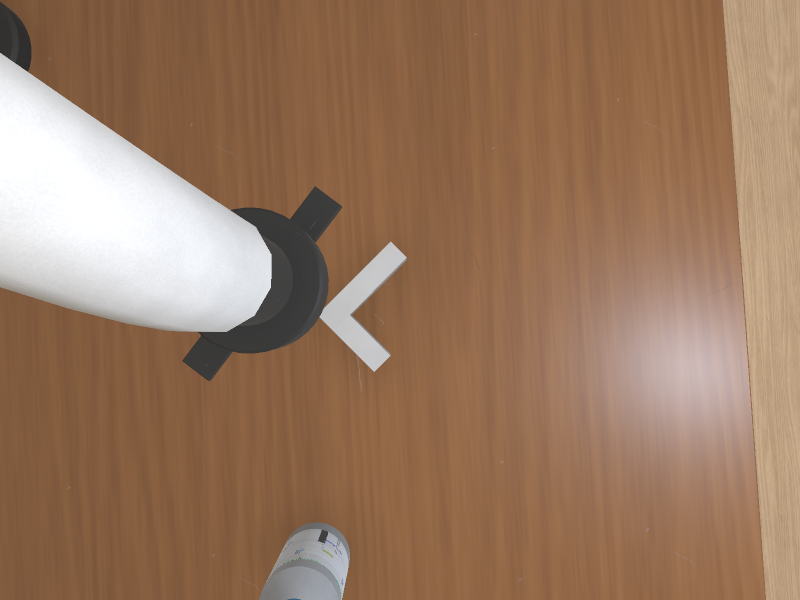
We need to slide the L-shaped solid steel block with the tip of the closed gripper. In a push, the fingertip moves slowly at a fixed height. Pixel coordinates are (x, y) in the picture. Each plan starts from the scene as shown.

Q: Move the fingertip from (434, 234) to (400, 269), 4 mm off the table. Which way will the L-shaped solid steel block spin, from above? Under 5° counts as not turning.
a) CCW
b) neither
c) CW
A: b

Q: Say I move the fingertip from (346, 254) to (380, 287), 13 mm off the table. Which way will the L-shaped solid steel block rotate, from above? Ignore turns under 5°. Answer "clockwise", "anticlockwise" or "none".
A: clockwise

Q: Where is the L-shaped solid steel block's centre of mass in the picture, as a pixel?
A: (362, 306)

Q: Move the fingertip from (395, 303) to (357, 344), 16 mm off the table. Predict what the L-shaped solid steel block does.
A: It slides, and turns clockwise by about 15° (seen from above).

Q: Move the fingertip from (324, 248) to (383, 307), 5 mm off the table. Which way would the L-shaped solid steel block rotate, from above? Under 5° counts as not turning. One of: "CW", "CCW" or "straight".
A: CW

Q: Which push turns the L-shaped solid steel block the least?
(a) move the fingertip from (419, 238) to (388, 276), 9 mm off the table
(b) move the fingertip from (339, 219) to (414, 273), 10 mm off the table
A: (a)

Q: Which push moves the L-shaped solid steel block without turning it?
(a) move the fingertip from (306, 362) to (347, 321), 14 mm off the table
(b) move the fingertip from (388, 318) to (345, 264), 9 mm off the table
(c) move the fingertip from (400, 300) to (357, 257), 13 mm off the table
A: (a)

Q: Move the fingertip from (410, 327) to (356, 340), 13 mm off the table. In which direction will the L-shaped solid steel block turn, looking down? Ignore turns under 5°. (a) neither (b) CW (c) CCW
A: b

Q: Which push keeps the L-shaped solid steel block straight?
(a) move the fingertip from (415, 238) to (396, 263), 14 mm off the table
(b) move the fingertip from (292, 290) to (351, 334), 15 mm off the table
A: (a)
